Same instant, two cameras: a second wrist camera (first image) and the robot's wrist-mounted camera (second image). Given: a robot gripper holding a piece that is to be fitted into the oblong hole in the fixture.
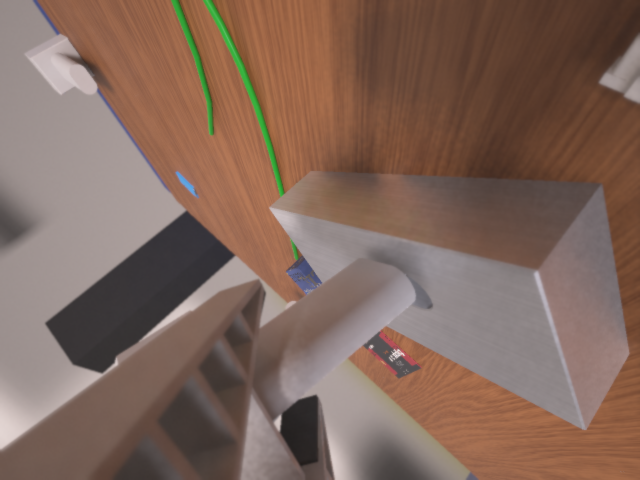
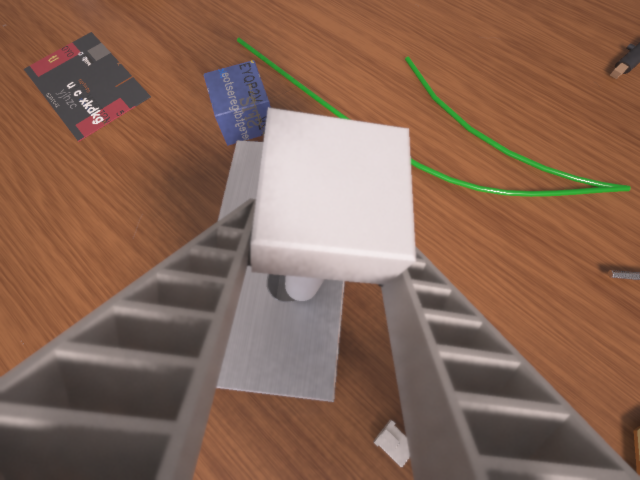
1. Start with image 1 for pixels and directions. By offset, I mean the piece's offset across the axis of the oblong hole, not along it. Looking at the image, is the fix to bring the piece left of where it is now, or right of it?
The fix is to bring it right.
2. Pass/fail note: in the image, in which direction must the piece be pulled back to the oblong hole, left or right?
Right
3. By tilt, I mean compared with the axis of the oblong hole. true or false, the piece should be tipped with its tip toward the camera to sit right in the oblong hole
true
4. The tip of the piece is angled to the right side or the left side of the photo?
It is angled to the right side.
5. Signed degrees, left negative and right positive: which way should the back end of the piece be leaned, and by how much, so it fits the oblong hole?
+9°
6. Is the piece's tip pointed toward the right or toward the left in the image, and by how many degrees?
Toward the right, 9°
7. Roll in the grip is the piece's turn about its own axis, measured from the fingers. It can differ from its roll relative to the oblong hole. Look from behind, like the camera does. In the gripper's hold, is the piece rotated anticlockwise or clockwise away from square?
It's rotated anticlockwise by 4 degrees.
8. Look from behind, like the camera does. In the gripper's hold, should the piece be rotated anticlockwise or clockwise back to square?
It should be rotated clockwise by 4 degrees.
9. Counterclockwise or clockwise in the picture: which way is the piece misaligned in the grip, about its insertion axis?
counterclockwise
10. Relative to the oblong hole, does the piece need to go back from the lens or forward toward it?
Back from the lens, 5.6 mm.
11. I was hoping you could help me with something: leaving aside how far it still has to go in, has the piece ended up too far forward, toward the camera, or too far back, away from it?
forward
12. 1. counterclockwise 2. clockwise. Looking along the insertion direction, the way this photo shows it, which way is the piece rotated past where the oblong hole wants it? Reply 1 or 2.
1
